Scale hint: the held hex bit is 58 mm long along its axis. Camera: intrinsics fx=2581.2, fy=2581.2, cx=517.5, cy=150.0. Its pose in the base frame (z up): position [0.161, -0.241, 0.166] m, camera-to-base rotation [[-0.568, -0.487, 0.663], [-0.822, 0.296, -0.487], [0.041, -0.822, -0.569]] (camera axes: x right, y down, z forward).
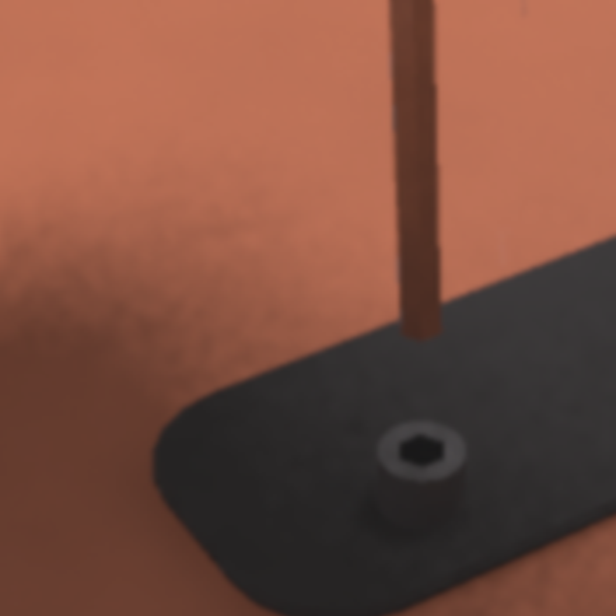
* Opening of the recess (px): [421, 450]
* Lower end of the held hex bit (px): [420, 328]
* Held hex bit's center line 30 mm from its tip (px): [412, 46]
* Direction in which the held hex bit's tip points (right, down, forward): [0.00, 0.80, 0.59]
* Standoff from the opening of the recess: 15.0 mm
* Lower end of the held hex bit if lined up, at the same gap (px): [425, 322]
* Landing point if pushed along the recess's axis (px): [417, 456]
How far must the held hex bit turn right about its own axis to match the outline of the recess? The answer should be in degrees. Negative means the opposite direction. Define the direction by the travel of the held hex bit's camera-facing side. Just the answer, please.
-1
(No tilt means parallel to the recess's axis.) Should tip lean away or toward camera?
toward
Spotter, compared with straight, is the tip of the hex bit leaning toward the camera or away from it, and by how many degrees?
Away from the camera, 2°
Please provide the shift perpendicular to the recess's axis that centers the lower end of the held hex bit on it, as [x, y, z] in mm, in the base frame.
[0.5, -0.8, 0.0]
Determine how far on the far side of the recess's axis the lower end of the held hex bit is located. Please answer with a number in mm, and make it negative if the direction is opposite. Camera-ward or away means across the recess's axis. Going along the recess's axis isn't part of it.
-0.8
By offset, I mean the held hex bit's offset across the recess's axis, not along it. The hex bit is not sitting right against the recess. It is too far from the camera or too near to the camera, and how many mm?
Too near to the camera, by 0.8 mm.
